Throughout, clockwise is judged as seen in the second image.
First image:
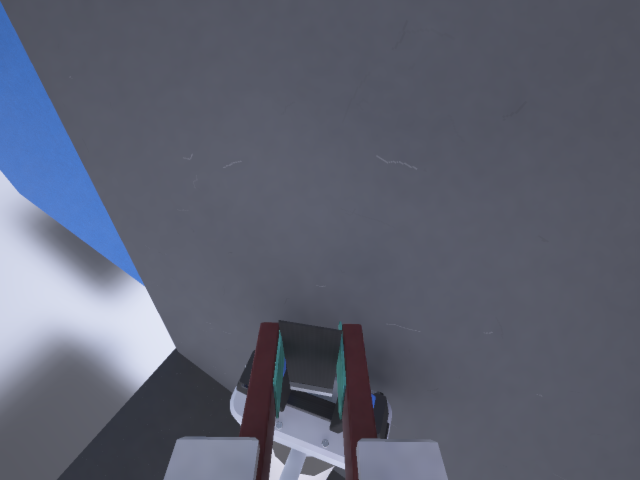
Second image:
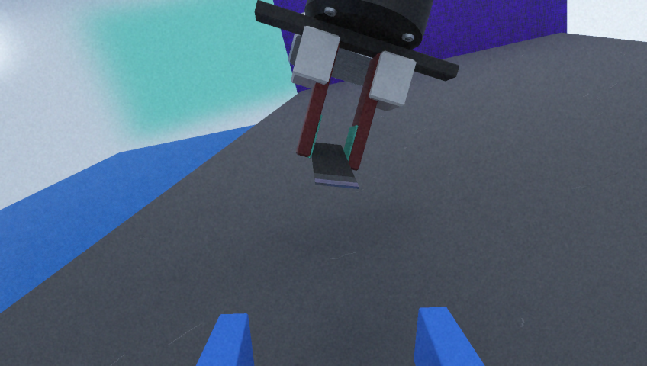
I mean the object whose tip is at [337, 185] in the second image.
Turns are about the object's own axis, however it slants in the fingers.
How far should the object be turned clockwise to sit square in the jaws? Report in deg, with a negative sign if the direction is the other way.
9
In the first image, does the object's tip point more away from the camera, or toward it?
Away
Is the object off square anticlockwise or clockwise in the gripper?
Anticlockwise
